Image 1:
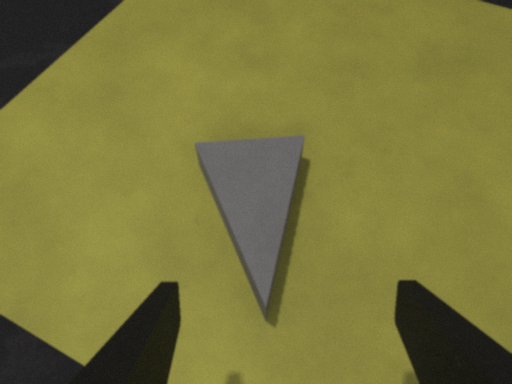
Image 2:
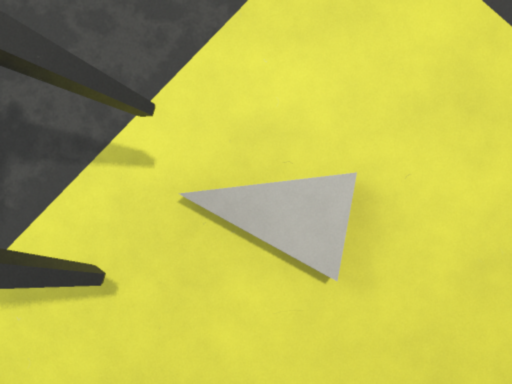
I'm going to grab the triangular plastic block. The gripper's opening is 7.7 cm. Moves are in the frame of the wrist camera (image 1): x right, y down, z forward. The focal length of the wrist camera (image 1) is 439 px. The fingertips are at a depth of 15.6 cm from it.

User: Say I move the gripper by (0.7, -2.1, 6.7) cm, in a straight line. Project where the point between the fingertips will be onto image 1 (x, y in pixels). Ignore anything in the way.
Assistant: (292, 227)

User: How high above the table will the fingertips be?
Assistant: 3.0 cm

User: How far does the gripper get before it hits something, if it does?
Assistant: All the way

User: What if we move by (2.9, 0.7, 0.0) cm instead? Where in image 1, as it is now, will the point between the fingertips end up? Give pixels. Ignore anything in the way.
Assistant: (369, 320)

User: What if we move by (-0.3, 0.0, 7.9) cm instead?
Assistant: (272, 264)

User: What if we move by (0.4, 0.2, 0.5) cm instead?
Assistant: (298, 302)

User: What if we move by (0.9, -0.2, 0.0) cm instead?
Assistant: (311, 295)
